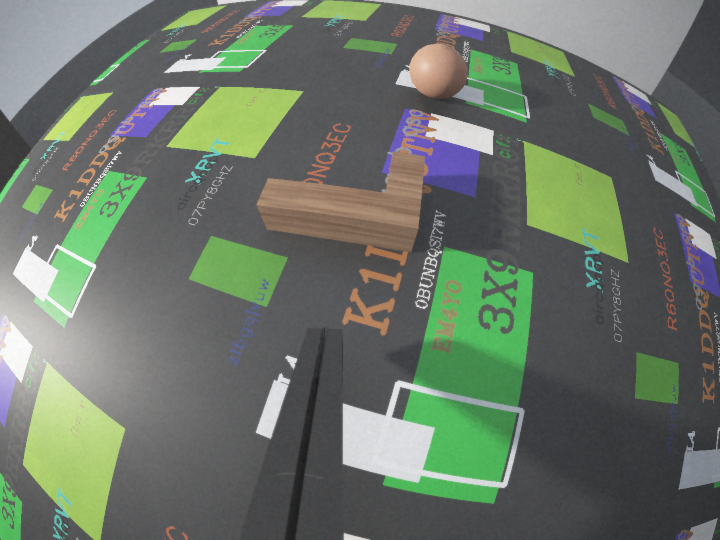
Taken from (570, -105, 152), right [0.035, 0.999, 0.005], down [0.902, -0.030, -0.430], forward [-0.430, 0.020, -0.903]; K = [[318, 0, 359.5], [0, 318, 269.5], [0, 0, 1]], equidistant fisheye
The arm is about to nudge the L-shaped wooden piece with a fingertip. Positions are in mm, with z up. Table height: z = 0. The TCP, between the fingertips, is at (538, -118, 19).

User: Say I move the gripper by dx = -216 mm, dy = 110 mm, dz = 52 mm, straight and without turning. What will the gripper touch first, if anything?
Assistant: Nothing

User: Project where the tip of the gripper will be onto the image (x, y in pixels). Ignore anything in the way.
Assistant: (474, 21)

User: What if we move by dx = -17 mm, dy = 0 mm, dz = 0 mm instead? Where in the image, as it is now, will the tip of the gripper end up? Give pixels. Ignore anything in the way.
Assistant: (325, 299)
